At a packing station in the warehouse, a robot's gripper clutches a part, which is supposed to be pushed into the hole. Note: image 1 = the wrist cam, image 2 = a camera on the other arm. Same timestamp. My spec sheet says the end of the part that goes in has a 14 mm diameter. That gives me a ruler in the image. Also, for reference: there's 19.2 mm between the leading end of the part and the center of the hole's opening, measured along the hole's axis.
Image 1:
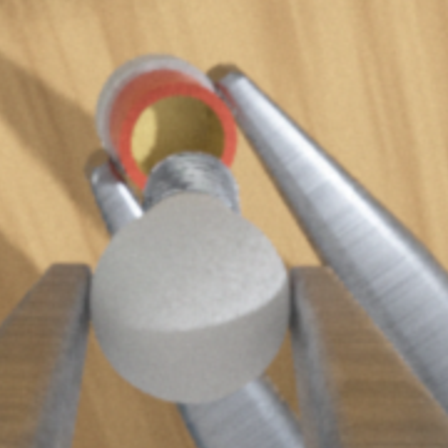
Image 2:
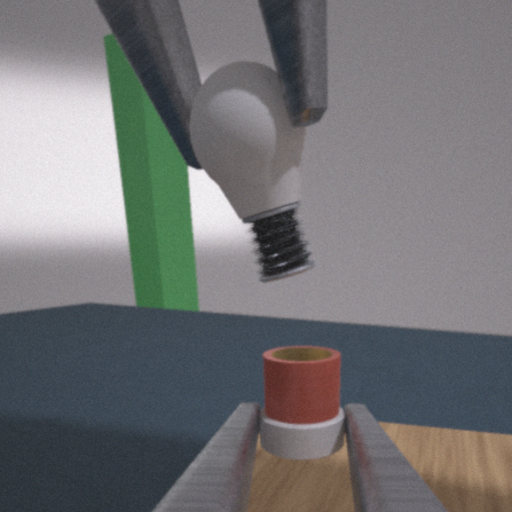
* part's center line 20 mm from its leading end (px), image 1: [190, 263]
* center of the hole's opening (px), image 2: [301, 353]
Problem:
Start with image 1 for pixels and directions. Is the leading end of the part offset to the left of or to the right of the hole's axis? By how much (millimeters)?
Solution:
2 mm left
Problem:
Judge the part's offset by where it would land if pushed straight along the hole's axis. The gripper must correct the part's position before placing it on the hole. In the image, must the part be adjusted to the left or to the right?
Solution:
To the right
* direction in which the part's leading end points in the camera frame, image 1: [0.02, -0.53, 0.85]
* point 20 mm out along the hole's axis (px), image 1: [203, 172]
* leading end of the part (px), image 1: [191, 193]
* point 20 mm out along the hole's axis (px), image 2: [301, 269]
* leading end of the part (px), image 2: [287, 273]
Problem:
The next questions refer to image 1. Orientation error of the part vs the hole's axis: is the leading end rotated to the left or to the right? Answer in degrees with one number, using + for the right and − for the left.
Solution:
10.8
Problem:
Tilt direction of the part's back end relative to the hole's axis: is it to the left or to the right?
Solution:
left
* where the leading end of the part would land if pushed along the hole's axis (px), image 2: [289, 355]
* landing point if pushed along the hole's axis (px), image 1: [168, 162]
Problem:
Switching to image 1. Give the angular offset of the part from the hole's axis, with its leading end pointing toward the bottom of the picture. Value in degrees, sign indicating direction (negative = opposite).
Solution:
-11.1
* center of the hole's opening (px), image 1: [179, 142]
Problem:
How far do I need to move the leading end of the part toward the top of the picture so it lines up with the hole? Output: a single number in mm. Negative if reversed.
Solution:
3
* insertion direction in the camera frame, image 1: [-0.17, -0.35, 0.92]
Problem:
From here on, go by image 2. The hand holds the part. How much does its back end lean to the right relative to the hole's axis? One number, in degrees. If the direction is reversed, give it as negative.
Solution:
-15.3
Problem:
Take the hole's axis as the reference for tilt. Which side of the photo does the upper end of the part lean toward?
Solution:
The left.
